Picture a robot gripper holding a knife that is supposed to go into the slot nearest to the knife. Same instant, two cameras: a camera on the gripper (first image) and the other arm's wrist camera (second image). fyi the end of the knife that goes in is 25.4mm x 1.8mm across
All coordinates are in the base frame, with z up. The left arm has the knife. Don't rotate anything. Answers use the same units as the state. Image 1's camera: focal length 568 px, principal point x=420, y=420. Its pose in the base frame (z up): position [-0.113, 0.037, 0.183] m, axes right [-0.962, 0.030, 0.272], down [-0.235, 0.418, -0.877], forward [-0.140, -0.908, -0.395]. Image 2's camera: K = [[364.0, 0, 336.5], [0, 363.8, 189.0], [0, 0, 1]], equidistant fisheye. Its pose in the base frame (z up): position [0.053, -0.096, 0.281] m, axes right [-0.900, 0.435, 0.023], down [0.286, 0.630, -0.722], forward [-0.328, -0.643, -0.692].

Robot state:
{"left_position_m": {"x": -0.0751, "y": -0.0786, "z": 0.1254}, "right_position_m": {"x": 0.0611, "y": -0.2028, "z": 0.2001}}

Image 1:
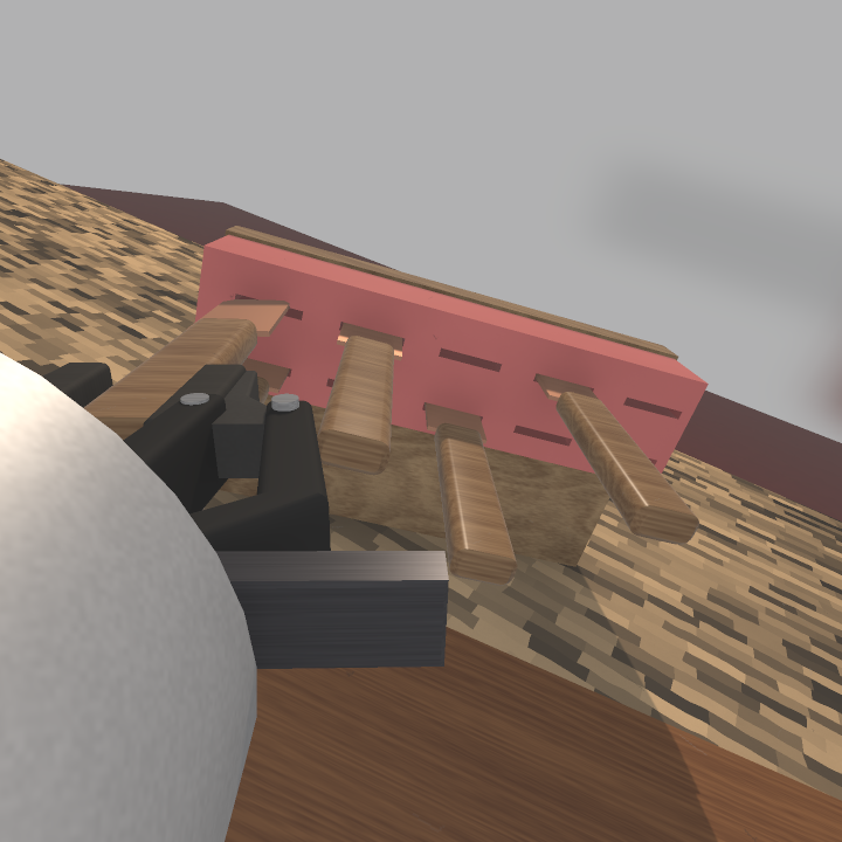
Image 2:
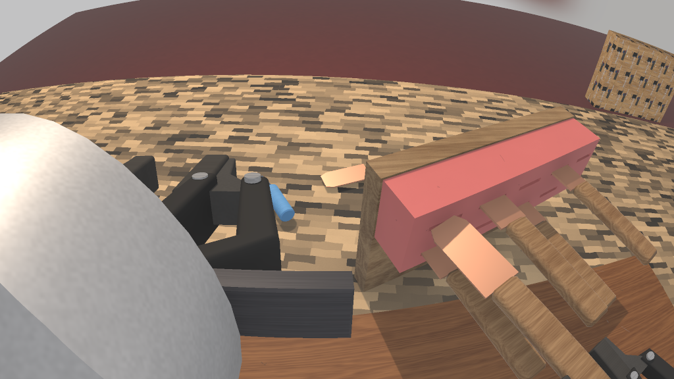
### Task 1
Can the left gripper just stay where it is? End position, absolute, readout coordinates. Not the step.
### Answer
{"x": -0.0751, "y": -0.0786, "z": 0.1254}
